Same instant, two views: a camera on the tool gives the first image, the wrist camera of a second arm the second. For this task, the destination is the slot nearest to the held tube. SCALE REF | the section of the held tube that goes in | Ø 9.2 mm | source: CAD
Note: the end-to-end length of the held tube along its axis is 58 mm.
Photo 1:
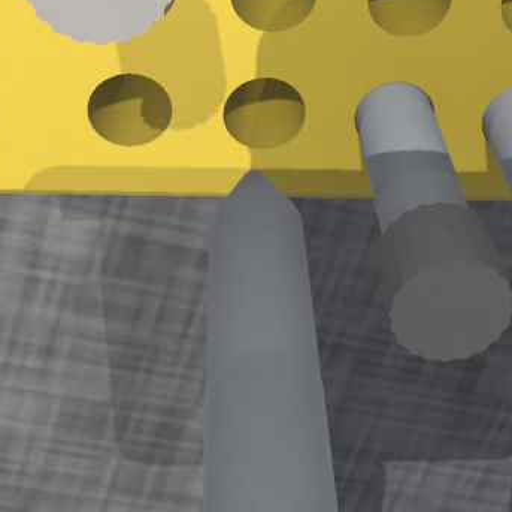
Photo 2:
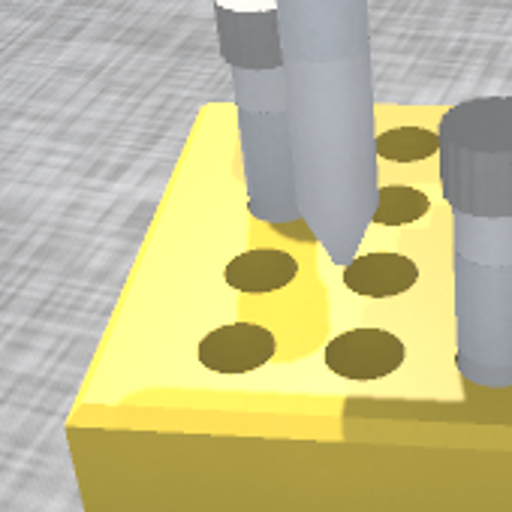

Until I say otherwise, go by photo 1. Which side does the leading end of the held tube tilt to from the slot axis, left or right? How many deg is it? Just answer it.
0 deg

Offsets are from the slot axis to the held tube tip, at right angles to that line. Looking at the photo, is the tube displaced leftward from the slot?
Yes
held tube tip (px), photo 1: [253, 179]
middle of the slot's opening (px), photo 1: [264, 113]
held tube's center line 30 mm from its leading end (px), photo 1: [265, 412]
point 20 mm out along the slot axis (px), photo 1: [271, 222]
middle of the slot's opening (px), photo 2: [364, 353]
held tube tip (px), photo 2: [343, 261]
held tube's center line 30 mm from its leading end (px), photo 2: [323, 27]
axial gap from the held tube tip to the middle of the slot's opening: 13 mm
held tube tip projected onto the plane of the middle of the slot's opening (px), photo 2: [350, 351]
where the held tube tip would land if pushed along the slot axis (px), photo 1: [250, 111]
